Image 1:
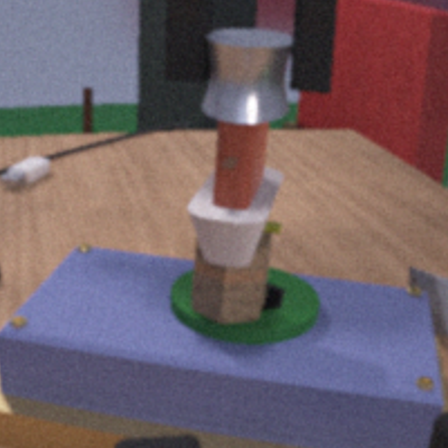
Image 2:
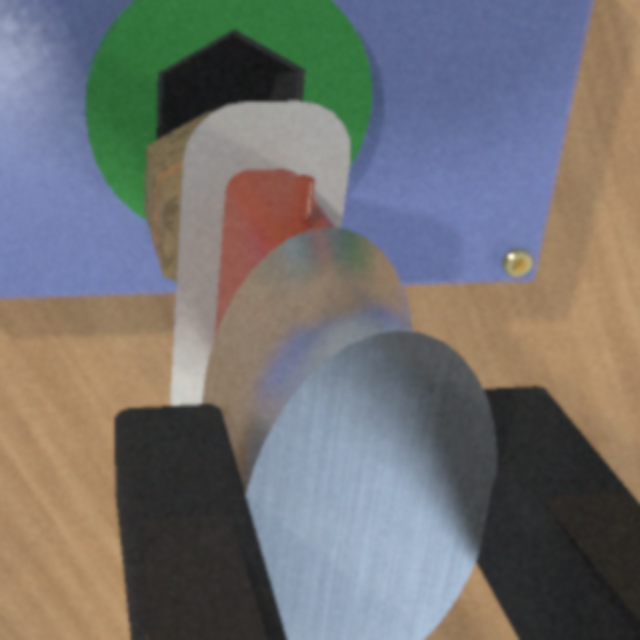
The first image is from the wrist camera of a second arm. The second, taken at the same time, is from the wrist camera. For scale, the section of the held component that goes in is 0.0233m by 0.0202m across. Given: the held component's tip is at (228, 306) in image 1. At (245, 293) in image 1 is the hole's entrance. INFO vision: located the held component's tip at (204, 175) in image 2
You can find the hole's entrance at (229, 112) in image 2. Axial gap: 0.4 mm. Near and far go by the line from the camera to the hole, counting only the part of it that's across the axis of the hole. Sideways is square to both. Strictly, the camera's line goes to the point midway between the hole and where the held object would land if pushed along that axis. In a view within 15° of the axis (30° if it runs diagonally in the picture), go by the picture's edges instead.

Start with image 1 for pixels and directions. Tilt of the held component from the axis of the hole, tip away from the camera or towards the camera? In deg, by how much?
0 deg
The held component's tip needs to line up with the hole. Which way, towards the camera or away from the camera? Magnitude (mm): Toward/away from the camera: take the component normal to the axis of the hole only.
Away, 10.3 mm
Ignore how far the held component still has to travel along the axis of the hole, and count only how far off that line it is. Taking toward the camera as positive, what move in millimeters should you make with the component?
-10.3 mm
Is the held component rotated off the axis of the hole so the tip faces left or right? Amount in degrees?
Left, 1 deg
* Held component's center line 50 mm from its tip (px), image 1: (243, 143)
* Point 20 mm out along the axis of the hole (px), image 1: (250, 233)
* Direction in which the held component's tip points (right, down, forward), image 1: [-0.04, 0.90, 0.43]
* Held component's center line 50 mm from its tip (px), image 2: (281, 341)
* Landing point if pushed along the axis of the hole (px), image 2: (204, 174)
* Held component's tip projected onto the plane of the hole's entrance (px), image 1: (227, 307)
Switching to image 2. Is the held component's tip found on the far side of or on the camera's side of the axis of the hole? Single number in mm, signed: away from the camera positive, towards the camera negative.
+8.1
